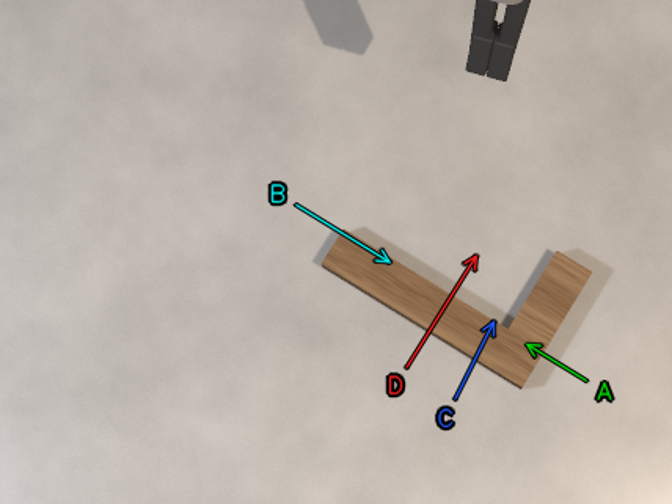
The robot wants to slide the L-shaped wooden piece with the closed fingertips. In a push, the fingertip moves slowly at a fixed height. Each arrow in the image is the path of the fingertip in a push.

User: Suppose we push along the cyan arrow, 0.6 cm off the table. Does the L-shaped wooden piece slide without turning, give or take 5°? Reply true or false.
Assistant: true
